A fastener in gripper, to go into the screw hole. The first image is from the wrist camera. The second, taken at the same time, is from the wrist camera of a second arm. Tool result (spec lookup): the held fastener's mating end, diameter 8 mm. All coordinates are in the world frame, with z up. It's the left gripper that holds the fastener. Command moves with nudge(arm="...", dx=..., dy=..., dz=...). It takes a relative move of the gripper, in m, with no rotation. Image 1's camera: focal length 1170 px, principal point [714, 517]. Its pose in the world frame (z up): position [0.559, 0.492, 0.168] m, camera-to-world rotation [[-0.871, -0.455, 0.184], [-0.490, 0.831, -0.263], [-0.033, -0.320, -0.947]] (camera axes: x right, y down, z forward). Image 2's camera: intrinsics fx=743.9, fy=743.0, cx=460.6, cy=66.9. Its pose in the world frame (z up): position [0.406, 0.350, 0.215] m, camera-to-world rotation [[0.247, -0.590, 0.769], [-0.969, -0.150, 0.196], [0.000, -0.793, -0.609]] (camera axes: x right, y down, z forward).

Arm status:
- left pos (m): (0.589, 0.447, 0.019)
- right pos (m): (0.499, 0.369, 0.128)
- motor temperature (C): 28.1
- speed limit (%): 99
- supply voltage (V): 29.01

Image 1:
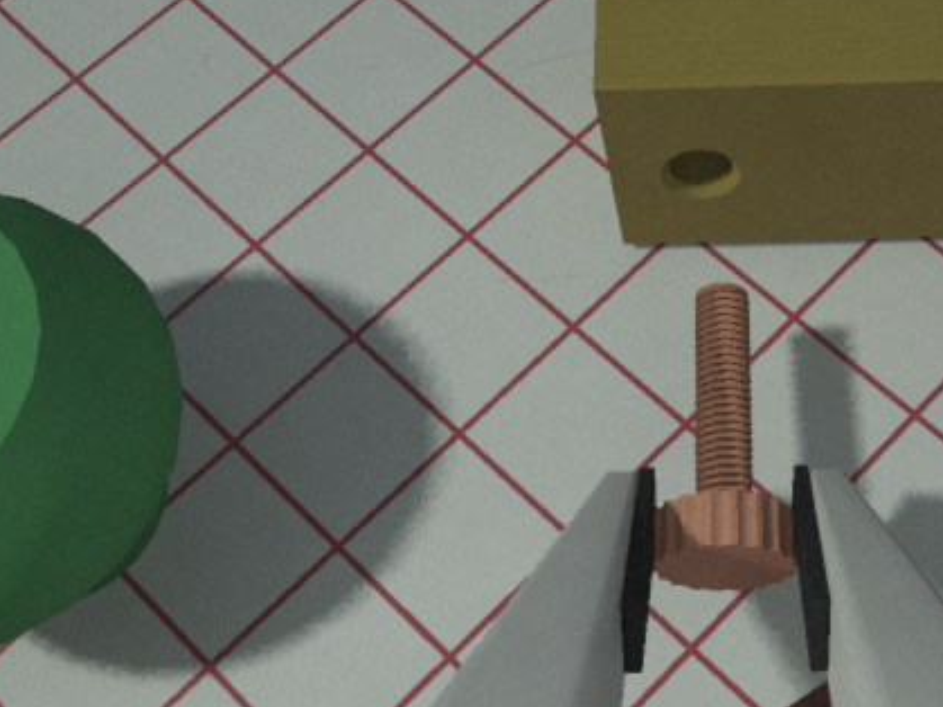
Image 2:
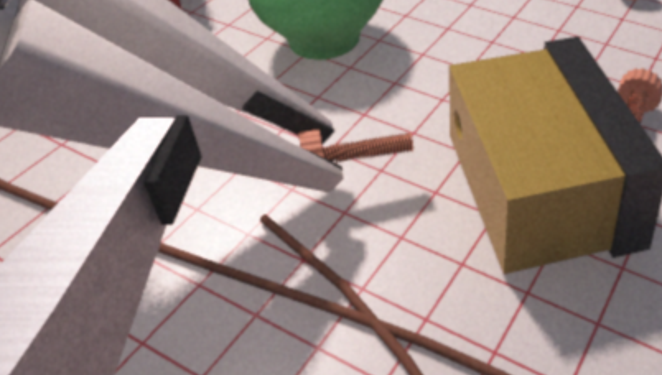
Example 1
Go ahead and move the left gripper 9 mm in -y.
nudge(arm="left", dx=0.000, dy=-0.009, dz=0.000)
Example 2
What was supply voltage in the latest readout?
29.01 V
